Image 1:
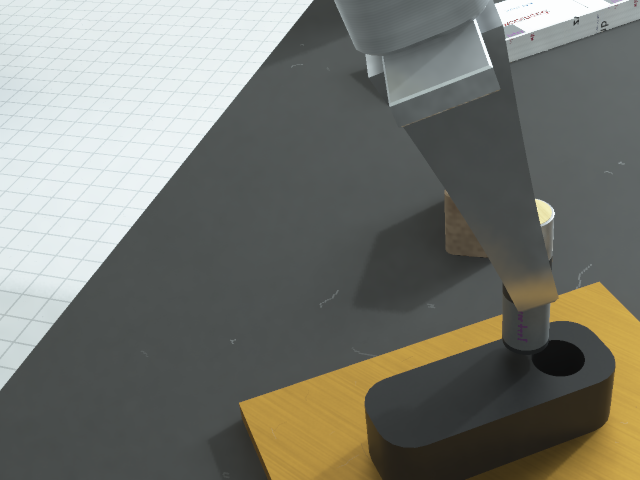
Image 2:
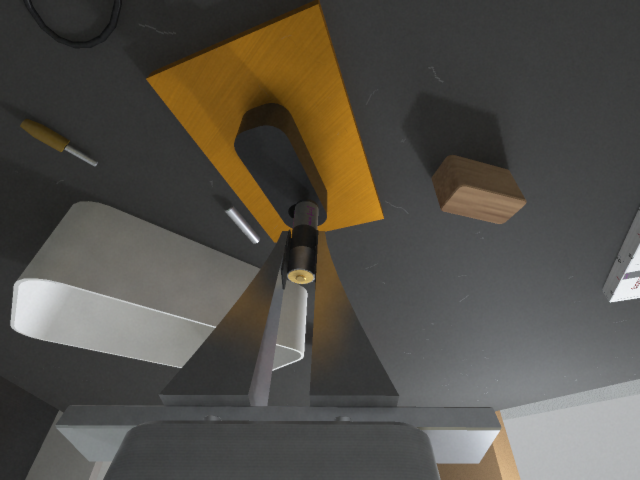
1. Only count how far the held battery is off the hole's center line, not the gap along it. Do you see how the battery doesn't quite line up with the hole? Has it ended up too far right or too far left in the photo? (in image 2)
It's ended up too far right.
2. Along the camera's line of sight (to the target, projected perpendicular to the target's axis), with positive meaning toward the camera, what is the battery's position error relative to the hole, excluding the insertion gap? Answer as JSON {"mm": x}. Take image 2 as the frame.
{"mm": 10}
